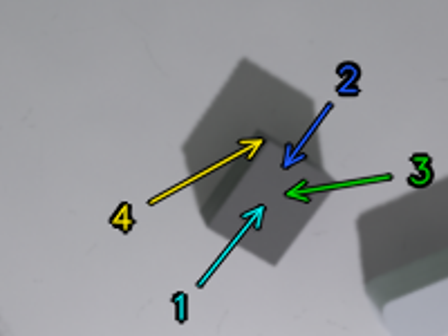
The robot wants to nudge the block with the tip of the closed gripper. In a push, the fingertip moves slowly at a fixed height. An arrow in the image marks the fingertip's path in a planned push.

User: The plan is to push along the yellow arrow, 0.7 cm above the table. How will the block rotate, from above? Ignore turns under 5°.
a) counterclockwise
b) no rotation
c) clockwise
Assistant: c

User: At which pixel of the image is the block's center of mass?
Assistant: [266, 197]

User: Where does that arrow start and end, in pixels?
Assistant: From [150, 202] to [260, 141]
